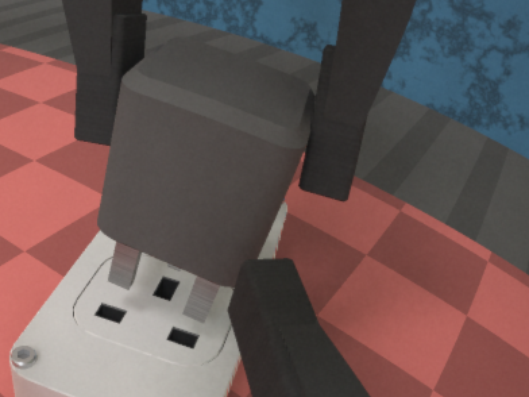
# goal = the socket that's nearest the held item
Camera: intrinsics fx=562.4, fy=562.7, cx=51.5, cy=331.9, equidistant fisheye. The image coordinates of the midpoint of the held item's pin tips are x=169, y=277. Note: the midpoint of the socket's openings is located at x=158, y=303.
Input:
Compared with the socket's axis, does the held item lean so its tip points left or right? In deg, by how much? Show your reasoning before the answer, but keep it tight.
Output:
Tip at x=169, y=277
50 mm back along its center line: x=217, y=123
If it were straight, that would be at x=187, y=113
The difference has a component of 29.9 px right
At about 4.42 px/mm, that's 29.9 / 4.42 = 6.8 mm
Its top leans asin(6.8 / 50) = 8° that way, so its tip points left
=> Left, 8 degrees
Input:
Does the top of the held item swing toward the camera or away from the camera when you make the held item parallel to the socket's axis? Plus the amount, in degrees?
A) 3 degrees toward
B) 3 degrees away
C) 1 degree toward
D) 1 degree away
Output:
B
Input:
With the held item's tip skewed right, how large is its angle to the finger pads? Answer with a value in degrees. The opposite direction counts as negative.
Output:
-10
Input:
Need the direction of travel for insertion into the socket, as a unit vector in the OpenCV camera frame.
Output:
[0.04, 0.68, 0.73]
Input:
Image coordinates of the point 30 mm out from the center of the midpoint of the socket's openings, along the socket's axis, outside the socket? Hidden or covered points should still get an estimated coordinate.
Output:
x=168, y=219
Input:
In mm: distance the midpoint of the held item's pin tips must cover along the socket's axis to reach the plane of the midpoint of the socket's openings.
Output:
10.1 mm
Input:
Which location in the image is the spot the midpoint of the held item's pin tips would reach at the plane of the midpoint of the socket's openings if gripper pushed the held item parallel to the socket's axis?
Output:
x=165, y=303
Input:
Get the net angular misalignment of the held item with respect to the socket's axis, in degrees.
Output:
8 degrees
